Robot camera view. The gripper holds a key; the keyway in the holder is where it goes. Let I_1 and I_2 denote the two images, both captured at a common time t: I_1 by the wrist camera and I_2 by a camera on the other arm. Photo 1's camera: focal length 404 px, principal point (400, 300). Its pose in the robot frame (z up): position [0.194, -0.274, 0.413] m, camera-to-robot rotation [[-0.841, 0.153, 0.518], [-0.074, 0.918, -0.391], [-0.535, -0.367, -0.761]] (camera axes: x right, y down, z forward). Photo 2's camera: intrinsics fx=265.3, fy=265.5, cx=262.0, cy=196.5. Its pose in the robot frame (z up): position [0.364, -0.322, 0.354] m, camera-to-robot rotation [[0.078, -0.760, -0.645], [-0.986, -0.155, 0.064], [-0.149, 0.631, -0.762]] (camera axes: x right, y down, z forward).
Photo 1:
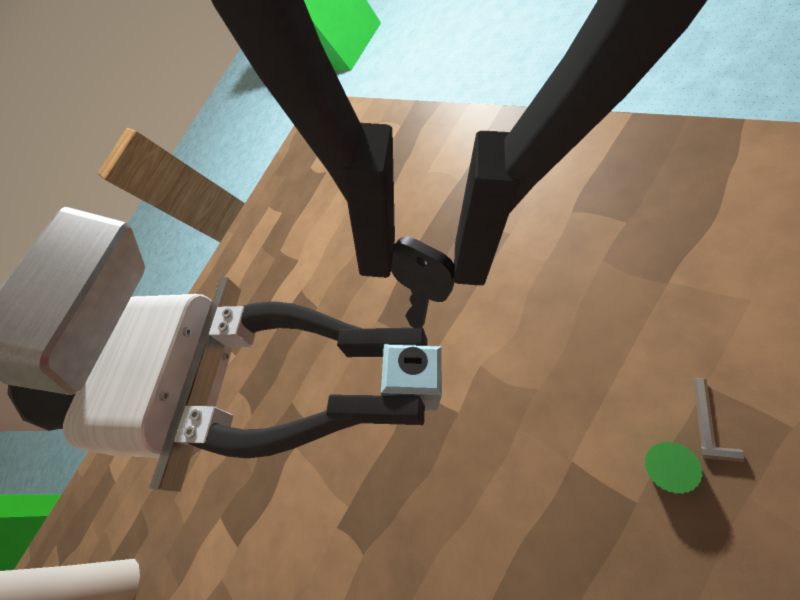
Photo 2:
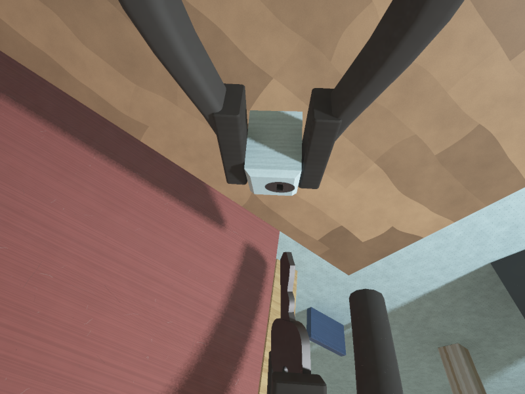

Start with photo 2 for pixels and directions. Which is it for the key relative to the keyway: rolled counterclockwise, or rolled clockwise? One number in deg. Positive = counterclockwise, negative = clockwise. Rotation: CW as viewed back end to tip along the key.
-30
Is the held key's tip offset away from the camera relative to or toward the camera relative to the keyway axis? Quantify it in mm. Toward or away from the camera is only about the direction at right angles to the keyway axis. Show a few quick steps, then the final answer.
Photo 2: tip at (287, 252), keyway at (279, 187)
Photo 1: tip at (414, 325), keyway at (412, 360)
Let g be the gap along the axis, d the offset away from photo 2's camera, and s the offset to the right in photo 2
s ≈ 4.4 mm
In photo 2 it looks 26.8 mm out along the axis: 0.94 g + 0.35 d - 0.01 s = 26.8
In photo 1 it looks -0.5 mm across the axis (right is positive): 1.0 d - 0.06 s = -0.5
Solving: g = 28.6 mm, d = -0.2 mm
=> 0.2 mm toward
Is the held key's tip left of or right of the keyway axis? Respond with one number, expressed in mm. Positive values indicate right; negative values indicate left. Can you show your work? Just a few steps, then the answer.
Tip at (287, 252), keyway at (279, 187)
Gap along the axis ≈ 28.8 mm
Pushed straight in, it lands at (289, 187)
Its miss has a component of 9.7 px right
Scale that way ≈ 2.21 px/mm
Offset = 9.7 / 2.21 = 4.4 mm
=> 4.4
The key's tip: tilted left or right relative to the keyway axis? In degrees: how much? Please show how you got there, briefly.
Tip at (287, 252)
30 mm back along its center line: (288, 331)
If it were straight, that would be at (284, 331)
The difference has a component of 4.1 px right
At about 2.61 px/mm, that's 4.1 / 2.61 = 1.6 mm
Its back end leans asin(1.6 / 30) = 3° that way, so its tip points left
=> 3° left
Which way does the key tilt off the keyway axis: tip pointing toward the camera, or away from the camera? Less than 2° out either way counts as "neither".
toward
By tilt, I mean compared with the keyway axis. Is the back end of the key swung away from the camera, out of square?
Yes
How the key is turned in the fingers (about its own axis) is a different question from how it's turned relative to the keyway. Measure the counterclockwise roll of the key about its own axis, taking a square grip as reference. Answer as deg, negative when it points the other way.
-26
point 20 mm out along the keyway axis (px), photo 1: (414, 343)
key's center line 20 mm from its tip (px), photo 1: (418, 298)
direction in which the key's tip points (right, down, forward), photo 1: [-0.04, 0.53, 0.85]
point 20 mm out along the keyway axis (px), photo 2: (277, 230)
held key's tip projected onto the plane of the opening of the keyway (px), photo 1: (412, 351)
